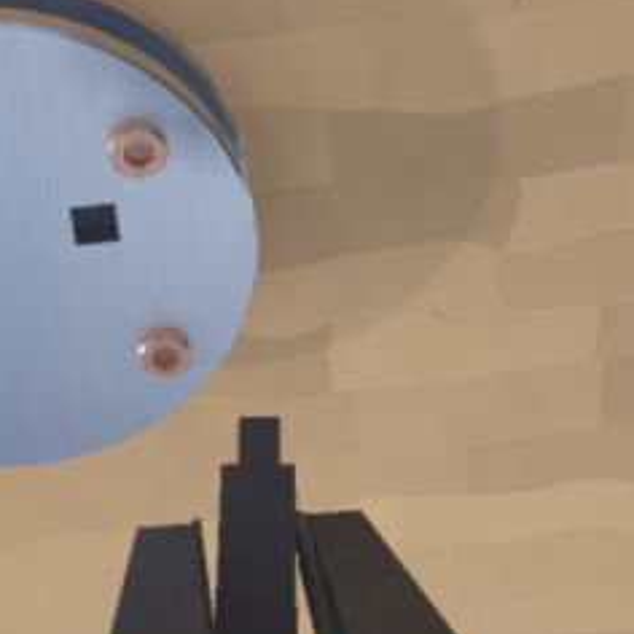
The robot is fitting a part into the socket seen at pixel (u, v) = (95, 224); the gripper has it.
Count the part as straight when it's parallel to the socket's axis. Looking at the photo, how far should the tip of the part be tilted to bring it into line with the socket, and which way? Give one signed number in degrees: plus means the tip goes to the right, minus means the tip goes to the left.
-6°

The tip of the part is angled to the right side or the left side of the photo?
It is angled to the right side.

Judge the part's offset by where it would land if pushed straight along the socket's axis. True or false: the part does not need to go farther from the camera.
True

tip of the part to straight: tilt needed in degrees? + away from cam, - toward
-3°

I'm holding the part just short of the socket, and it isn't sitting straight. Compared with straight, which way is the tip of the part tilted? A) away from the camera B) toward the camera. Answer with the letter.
A

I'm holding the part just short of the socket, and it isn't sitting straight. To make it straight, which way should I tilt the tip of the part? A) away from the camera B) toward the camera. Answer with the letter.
B

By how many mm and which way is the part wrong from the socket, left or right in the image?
15.9 mm right

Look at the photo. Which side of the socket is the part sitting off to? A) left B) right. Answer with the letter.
B
